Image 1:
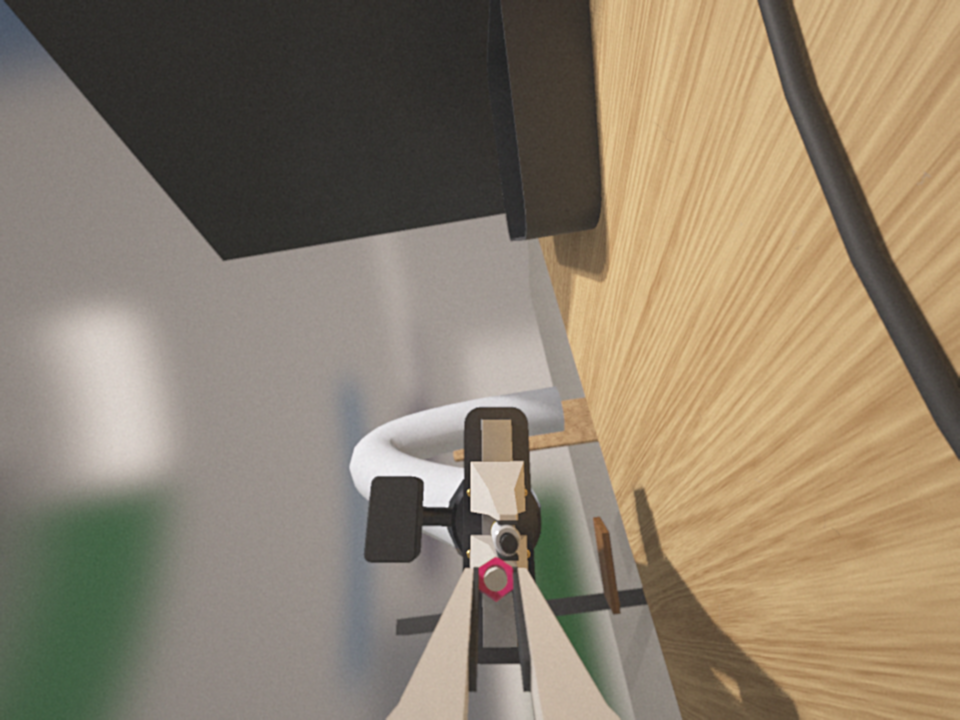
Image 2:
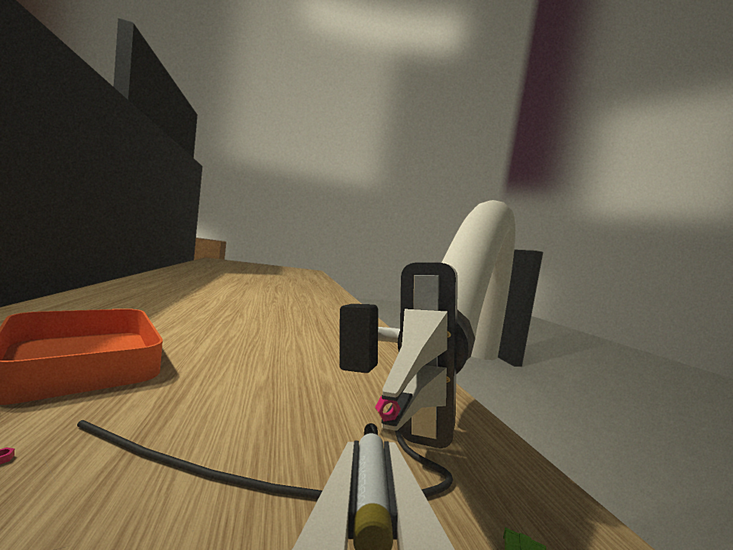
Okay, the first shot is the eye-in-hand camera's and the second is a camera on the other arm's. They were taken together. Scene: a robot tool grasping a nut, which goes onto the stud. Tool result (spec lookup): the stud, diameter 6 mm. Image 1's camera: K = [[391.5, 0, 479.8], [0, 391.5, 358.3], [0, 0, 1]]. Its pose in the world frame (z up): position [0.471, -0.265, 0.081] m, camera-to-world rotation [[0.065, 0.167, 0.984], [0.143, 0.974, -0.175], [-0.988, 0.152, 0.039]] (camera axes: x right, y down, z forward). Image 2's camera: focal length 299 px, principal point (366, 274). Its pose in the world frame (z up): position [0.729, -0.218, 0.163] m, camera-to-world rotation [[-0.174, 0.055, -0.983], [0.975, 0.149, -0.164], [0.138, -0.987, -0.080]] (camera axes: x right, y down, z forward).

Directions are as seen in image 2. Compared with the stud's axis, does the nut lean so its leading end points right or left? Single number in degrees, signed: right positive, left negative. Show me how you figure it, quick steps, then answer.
Leading end at (390, 410)
10 mm back along its center line: (382, 401)
If it were straight, that would be at (388, 401)
The difference has a component of 6.3 px left
At about 2.03 px/mm, that's 6.3 / 2.03 = 3.1 mm
Its tail end leans asin(3.1 / 10) = 18° that way, so its leading end points right
Final answer: 18
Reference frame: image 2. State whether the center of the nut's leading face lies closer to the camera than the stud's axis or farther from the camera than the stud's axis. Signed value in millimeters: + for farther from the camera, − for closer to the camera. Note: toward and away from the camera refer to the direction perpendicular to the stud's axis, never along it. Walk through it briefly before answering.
Leading end at (390, 410), stud at (370, 429)
Gap along the axis ≈ 7.7 mm
Pushed straight on, it lands at (391, 418)
Its miss has a component of 9.2 px closer to the camera
Scale that way ≈ 2.31 px/mm
Offset = 9.2 / 2.31 = 4.0 mm
Final answer: -4.0
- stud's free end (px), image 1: (509, 544)
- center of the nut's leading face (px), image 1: (495, 580)
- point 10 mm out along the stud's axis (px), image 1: (511, 548)
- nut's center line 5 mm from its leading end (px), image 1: (495, 577)
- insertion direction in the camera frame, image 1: [0.01, 0.33, 0.94]
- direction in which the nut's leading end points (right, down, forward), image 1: [0.02, 0.61, 0.79]
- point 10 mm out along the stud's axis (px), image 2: (370, 418)
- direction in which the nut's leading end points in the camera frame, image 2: [0.31, 0.01, -0.95]
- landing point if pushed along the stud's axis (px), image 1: (494, 575)
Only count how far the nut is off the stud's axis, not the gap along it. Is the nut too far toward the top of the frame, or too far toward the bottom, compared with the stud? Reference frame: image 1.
Too far toward the bottom
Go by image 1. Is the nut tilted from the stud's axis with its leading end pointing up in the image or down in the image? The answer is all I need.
down
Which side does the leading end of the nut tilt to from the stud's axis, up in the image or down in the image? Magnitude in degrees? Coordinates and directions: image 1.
18 degrees down
